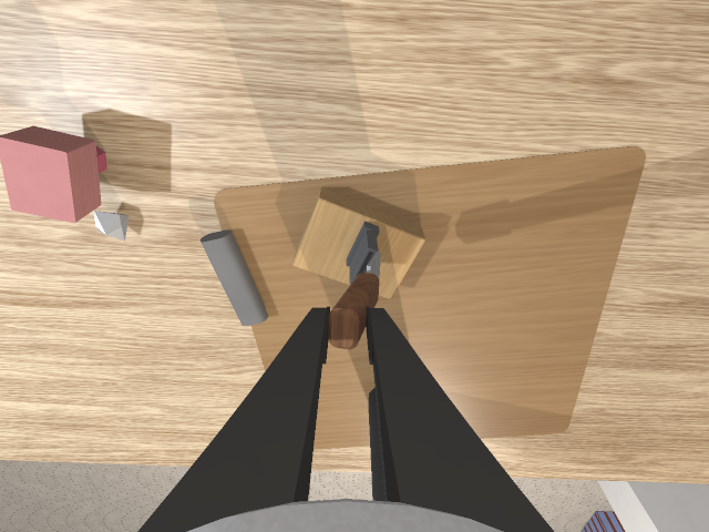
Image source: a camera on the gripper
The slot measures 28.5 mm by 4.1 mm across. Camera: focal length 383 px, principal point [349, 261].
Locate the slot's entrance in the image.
[363, 268]
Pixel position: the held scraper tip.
[379, 268]
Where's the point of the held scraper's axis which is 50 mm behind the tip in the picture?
[365, 291]
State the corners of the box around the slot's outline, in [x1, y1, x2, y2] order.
[353, 251, 374, 285]
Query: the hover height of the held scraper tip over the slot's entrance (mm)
3.3 mm
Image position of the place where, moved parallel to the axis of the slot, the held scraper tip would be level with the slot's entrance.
[379, 265]
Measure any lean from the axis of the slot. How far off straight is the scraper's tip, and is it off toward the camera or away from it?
17.4°, away from the camera
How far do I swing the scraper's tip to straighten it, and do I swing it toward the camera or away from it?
17.4°, toward the camera
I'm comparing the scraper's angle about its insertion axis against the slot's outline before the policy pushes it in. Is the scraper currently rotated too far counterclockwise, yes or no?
Yes.
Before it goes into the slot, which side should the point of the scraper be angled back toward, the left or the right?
It should be angled back toward the left.
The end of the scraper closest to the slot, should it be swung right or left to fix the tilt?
It should be swung left.
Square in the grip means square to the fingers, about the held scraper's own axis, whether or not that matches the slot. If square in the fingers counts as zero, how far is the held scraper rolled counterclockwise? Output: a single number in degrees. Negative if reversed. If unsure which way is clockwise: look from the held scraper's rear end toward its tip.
-1.9
